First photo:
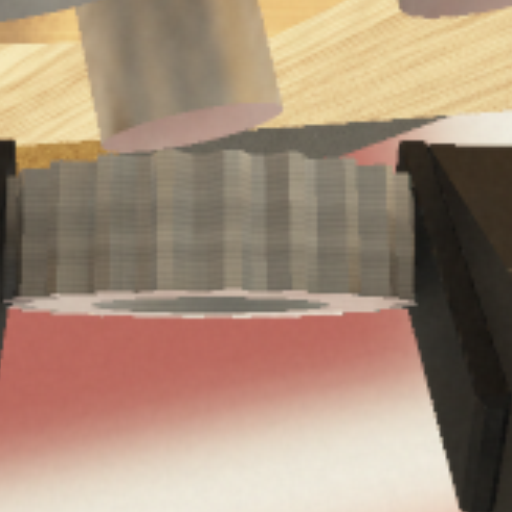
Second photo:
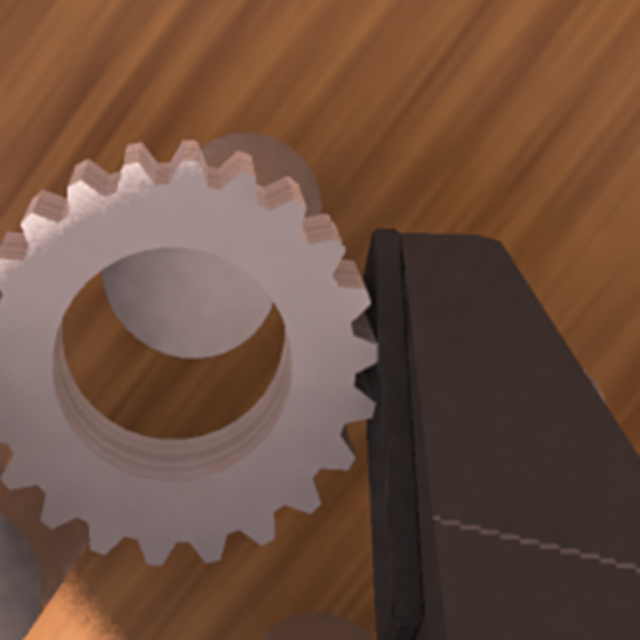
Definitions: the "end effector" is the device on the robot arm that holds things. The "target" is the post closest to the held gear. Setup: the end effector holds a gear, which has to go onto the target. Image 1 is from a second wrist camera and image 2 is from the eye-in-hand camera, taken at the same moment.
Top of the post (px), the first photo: [192, 128]
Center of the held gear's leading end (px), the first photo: [209, 185]
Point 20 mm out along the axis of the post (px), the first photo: [254, 414]
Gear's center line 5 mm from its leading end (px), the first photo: [209, 259]
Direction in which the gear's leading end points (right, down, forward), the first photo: [0.00, -0.96, 0.27]
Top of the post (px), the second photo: [189, 269]
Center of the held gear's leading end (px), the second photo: [173, 331]
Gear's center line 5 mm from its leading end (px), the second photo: [172, 351]
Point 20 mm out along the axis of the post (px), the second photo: [122, 341]
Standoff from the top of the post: 5 mm
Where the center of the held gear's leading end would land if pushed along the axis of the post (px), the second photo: [186, 315]
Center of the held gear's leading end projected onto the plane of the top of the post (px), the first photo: [195, 119]
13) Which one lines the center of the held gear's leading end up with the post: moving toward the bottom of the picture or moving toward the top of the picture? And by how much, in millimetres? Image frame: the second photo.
3 mm up
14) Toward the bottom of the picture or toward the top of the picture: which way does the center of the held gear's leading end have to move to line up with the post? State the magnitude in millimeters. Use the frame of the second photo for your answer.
3 mm up
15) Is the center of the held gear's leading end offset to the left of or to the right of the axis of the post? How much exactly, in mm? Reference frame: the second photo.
0 mm
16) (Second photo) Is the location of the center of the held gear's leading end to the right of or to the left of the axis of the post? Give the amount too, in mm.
0 mm
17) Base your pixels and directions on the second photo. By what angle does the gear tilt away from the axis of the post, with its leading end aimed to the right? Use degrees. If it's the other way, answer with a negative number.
-12
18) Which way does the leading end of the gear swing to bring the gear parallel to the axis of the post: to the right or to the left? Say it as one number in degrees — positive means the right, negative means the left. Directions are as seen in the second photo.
12
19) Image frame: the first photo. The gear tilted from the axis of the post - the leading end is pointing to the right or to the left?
Right
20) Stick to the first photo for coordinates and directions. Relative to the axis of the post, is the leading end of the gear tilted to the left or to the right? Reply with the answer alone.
Right
